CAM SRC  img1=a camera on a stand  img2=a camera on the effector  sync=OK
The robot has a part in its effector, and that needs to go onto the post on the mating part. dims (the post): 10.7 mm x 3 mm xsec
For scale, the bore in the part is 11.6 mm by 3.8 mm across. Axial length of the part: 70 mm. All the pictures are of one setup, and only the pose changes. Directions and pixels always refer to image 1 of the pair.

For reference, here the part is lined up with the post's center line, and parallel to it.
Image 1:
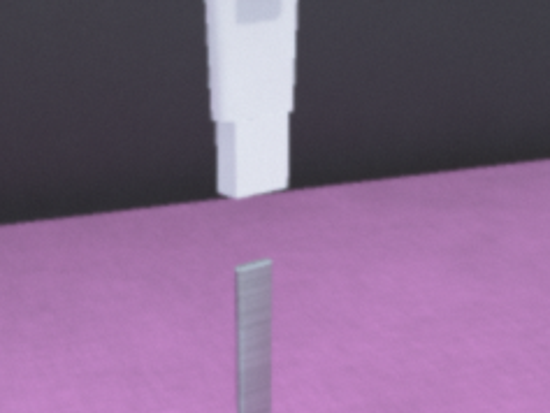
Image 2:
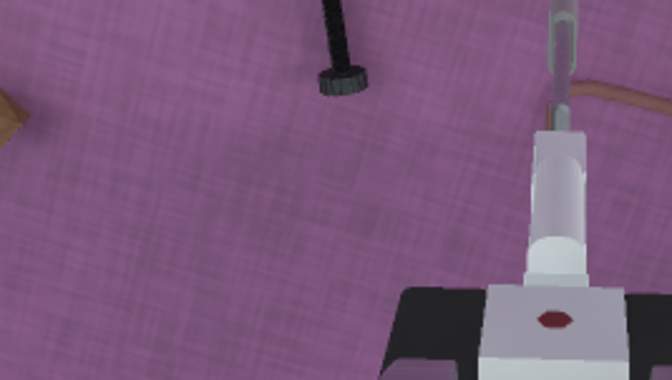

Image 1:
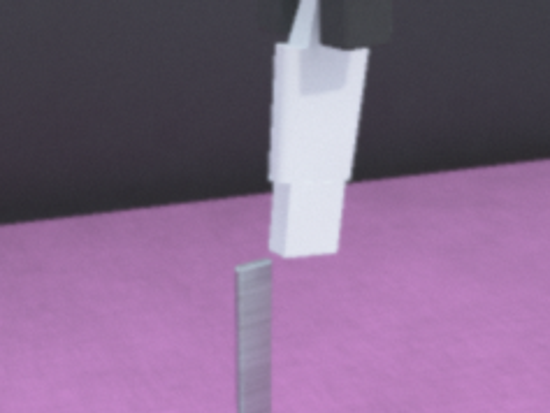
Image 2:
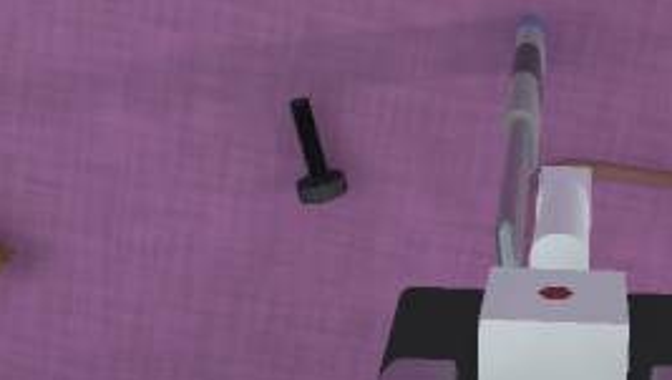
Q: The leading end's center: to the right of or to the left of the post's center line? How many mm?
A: right, 11.6 mm

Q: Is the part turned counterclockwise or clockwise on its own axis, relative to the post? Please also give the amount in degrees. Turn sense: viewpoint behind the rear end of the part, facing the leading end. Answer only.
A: clockwise, 6 degrees

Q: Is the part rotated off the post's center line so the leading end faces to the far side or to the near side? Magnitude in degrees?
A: near side, 4 degrees

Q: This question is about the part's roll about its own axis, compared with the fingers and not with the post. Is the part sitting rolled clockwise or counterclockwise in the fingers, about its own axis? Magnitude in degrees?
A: 0 degrees

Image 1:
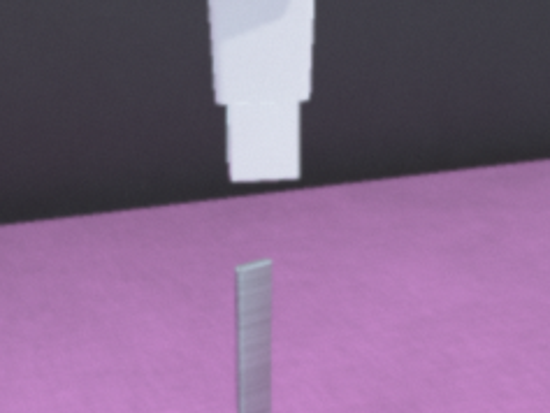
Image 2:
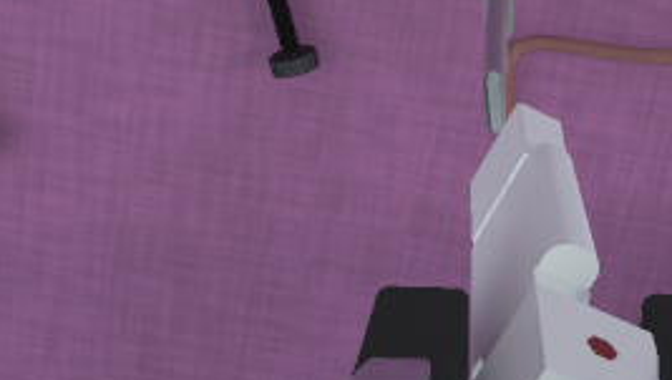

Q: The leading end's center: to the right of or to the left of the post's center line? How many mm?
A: right, 2.3 mm

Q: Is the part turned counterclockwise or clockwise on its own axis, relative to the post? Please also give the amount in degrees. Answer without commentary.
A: clockwise, 33 degrees

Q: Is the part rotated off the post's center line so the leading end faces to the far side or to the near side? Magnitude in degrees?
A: far side, 4 degrees

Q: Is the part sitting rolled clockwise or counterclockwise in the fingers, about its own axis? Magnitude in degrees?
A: clockwise, 28 degrees
